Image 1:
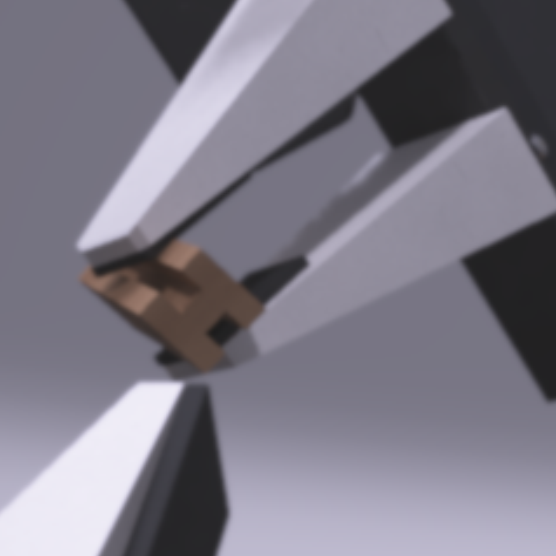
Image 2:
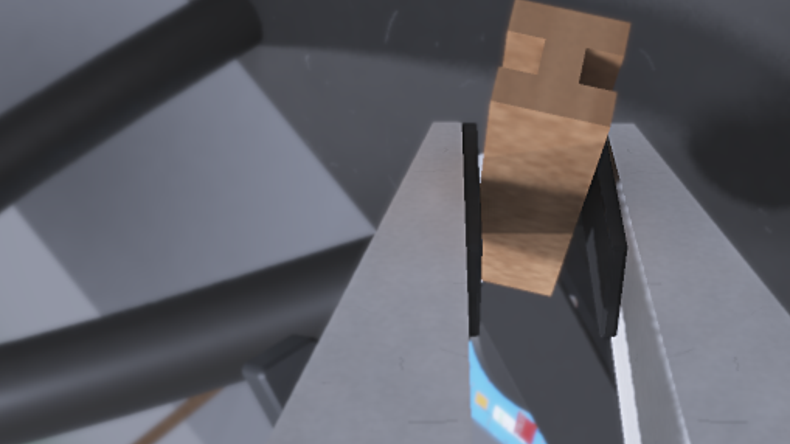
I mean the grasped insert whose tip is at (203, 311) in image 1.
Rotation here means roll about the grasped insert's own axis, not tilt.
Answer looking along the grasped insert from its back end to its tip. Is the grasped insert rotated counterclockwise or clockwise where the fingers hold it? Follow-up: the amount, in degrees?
clockwise, 13 degrees
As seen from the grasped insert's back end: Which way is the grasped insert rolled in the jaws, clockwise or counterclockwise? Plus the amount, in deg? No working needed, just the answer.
clockwise, 13 degrees
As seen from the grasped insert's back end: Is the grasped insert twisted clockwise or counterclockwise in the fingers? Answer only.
clockwise
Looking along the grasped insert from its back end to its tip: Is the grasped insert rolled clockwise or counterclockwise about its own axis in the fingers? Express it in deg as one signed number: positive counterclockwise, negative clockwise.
-13
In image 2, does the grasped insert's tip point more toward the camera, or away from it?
away
